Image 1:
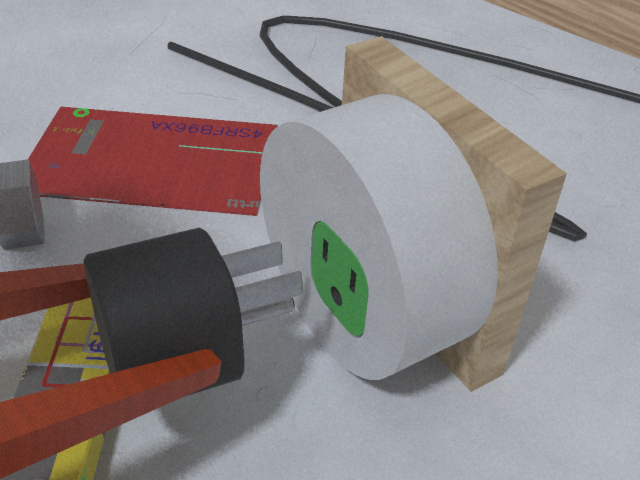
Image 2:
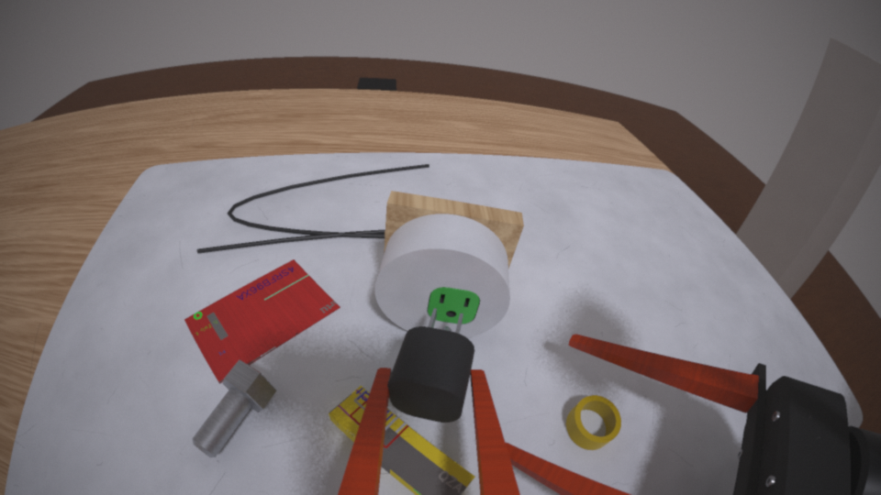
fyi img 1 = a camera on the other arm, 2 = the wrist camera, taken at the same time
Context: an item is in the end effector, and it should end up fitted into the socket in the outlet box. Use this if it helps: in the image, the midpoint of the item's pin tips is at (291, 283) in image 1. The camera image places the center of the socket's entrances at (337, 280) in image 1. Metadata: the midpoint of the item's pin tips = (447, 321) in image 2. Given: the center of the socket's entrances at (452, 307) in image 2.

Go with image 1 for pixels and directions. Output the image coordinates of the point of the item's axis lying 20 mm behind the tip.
(214, 304)
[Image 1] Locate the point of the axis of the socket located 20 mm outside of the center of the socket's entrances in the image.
(268, 308)
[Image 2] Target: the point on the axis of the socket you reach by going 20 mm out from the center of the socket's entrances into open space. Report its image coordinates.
(450, 338)
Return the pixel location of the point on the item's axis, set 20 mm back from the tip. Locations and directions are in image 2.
(438, 354)
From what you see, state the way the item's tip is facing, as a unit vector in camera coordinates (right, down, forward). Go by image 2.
[0.22, -0.61, 0.76]
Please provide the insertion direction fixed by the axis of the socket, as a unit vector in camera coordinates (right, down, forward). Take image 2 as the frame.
[0.09, -0.65, 0.76]
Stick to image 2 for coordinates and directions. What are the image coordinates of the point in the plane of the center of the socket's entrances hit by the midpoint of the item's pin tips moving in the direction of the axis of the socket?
(449, 302)
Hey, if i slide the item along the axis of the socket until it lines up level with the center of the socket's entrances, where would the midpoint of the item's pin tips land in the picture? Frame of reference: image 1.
(333, 266)
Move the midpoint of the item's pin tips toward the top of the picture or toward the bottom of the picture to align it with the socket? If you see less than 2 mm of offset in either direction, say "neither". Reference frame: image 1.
Down
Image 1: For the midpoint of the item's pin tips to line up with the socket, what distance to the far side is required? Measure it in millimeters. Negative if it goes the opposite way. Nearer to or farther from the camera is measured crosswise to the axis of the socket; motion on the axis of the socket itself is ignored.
0.9
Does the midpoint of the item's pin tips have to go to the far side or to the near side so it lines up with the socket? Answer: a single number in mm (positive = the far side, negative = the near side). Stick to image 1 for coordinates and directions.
0.9
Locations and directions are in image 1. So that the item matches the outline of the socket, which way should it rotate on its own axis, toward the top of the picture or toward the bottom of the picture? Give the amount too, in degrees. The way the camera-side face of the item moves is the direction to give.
Down, 6°
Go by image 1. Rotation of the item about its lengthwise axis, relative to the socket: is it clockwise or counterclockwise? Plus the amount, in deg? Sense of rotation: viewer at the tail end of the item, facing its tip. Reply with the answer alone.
Counterclockwise, 6°
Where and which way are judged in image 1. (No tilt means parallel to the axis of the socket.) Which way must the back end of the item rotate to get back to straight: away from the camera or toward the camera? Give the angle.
Toward the camera, 4°
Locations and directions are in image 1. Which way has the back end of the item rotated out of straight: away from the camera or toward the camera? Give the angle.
Away from the camera, 4°
